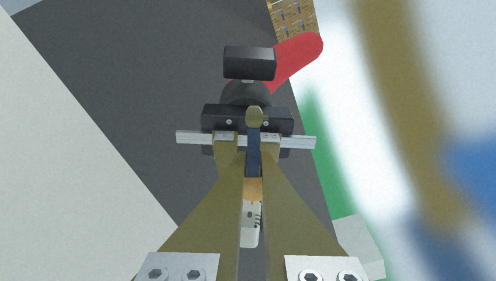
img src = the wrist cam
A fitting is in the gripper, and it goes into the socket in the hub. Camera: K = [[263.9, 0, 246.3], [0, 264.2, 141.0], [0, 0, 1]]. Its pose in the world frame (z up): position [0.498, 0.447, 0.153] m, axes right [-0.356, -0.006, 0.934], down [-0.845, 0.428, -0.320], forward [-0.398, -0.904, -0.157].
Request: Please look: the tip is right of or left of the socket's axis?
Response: right
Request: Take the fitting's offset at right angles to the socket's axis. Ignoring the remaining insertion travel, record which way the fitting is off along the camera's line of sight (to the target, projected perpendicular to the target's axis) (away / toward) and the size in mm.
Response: Away, 3.3 mm
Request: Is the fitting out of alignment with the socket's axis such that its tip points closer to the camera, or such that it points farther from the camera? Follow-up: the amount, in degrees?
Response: 6° closer
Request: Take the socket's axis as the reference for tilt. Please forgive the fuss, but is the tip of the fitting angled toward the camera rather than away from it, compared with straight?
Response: Yes
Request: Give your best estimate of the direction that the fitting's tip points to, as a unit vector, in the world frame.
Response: [-0.93, 0.11, -0.36]
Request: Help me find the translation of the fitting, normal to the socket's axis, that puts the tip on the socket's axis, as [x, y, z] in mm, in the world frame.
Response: [0.6, 3.2, -1.3]
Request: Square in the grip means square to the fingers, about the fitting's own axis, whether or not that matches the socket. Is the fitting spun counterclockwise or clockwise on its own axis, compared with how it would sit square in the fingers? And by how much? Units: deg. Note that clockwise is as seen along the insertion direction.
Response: Hard to tell from this view: somewhere between 19° clockwise and 22° counterclockwise. A closer look or another angle would help.
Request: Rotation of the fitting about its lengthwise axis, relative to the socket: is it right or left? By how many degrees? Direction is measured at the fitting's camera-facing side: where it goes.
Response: Unclear from this view: somewhere between 18° left and 24° right. I'd look again from closer, or from another side.
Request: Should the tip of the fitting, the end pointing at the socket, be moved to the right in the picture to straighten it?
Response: No
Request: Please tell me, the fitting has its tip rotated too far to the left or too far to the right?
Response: Too far to the right.
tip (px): (252, 203)
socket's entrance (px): (249, 214)
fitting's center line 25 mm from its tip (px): (253, 163)
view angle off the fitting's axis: 58°
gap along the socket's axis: 5.6 mm
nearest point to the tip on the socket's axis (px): (250, 206)
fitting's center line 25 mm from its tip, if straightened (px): (256, 165)
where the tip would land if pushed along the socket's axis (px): (252, 210)
